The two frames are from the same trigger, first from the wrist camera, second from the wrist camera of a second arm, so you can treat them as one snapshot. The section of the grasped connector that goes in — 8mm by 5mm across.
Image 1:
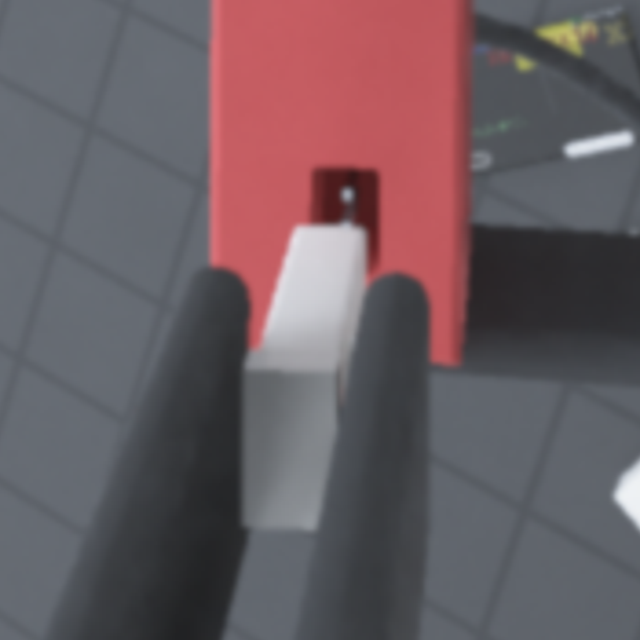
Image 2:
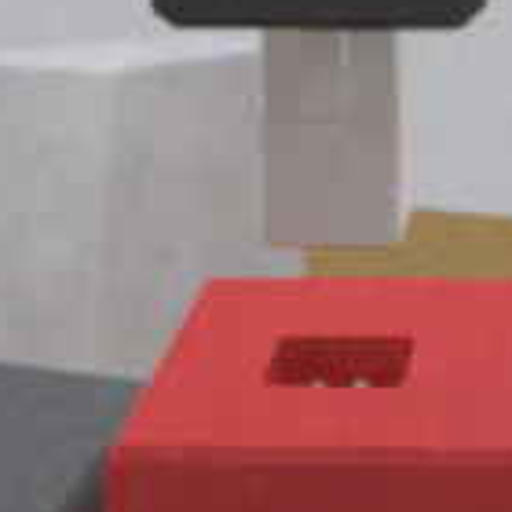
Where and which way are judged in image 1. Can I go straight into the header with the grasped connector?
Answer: Yes. It's lined up and straight, so push it straight in.
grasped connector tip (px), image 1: x=330, y=280
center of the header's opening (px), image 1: x=344, y=221
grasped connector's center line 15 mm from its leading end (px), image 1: x=297, y=417
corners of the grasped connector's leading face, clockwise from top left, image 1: x=295, y=224, x=366, y=226, x=365, y=337, x=294, y=335
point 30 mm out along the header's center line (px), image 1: x=278, y=496
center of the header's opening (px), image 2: x=339, y=360
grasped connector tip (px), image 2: x=338, y=228
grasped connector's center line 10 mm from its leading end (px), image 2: x=336, y=64
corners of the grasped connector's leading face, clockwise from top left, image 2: x=281, y=208, x=411, y=209, x=398, y=249, x=260, y=248
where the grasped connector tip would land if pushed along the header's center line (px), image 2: x=339, y=360
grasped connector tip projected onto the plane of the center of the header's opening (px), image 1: x=344, y=221
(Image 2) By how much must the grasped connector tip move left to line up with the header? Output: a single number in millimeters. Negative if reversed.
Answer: 0.0
